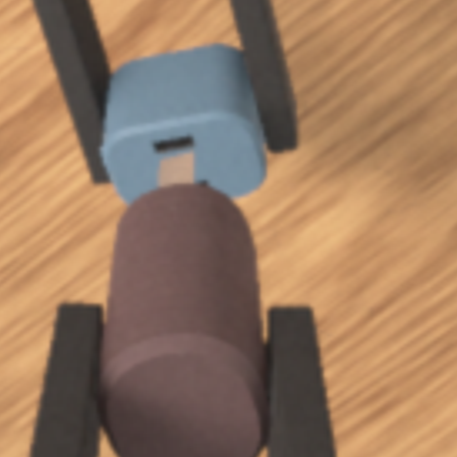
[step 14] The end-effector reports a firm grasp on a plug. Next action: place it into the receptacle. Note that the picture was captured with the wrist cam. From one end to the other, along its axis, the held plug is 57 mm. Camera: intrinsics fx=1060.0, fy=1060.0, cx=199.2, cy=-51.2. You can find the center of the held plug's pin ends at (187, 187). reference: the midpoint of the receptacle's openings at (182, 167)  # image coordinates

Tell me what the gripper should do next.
Swing the plug's back end 14 deg away from the camera, pivoting on its tip. Move the plug 1.1 mm left and 10.9 mm away from the camera. Then slide it straight in.

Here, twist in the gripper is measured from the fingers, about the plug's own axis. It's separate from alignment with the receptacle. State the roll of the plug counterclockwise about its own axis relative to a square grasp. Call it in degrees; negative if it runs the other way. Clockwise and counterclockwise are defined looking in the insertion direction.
+17

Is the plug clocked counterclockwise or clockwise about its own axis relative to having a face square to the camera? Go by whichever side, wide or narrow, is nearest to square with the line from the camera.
counterclockwise

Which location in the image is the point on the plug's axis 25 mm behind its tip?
(186, 271)

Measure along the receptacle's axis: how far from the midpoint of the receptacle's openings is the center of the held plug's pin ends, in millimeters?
16.0 mm

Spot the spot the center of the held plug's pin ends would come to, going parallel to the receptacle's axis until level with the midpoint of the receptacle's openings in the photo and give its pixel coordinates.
(188, 127)
